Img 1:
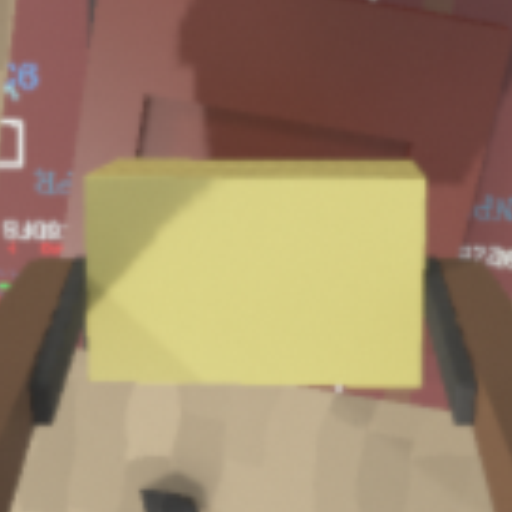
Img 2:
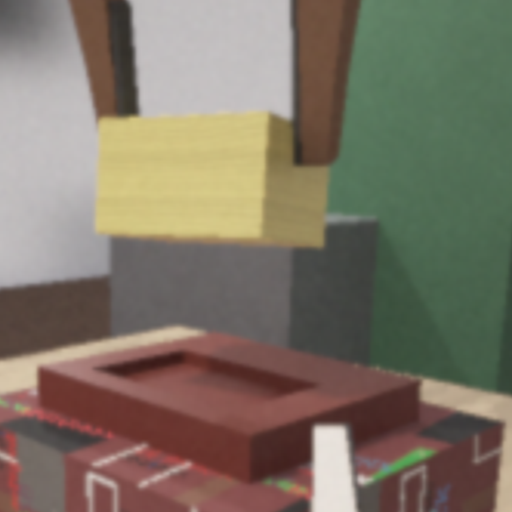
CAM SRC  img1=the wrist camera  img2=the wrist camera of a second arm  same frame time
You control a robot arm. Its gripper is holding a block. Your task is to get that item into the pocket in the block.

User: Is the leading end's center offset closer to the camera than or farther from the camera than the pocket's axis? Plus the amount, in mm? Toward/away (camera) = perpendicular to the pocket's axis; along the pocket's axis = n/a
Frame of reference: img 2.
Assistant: Farther, 1 mm
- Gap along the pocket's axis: 33 mm
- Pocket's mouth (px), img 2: (204, 376)

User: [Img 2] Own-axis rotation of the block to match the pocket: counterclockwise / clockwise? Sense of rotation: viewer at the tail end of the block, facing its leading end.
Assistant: Clockwise
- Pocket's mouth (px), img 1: (263, 202)
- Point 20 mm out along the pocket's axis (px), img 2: (205, 295)
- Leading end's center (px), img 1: (264, 250)
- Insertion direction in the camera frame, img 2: [-0.03, 0.96, 0.27]

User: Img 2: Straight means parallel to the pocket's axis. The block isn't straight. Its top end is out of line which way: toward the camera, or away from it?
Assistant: away

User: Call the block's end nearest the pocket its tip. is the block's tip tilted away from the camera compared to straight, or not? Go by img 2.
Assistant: no
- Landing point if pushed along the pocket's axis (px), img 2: (207, 375)

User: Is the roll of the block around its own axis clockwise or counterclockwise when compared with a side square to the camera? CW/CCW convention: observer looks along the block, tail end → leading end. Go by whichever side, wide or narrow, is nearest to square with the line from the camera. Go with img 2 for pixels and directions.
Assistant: Clockwise
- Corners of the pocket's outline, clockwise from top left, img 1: (144, 93), (412, 142), (375, 304), (119, 260)
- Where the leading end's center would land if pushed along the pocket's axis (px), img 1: (264, 196)
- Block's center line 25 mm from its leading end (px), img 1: (254, 281)
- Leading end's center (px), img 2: (209, 240)
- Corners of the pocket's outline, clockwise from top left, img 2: (89, 368), (183, 349), (323, 385), (230, 411)

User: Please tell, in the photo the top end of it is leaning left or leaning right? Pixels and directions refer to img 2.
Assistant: right

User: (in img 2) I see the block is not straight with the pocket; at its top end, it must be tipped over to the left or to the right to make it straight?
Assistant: It must be tipped to the left.

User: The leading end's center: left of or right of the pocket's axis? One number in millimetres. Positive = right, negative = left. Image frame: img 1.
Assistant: 0
